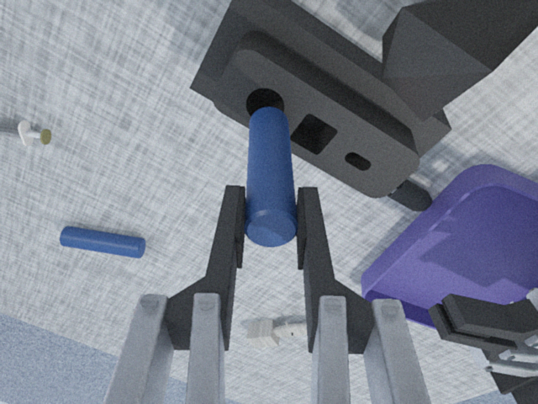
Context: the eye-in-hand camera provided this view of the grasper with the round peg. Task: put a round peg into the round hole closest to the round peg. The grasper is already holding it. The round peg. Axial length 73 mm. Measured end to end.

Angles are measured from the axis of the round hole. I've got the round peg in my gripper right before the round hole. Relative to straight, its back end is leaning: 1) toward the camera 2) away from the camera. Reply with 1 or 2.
1

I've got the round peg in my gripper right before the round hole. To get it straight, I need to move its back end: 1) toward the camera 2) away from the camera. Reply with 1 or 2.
2

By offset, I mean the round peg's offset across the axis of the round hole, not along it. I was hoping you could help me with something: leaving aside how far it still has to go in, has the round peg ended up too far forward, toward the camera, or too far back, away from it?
back

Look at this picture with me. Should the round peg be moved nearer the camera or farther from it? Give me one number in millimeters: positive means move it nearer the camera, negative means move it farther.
+4.8 mm

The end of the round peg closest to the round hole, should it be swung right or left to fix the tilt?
It should be swung right.

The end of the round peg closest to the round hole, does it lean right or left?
It leans left.

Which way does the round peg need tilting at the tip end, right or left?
Right

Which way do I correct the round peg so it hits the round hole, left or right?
left
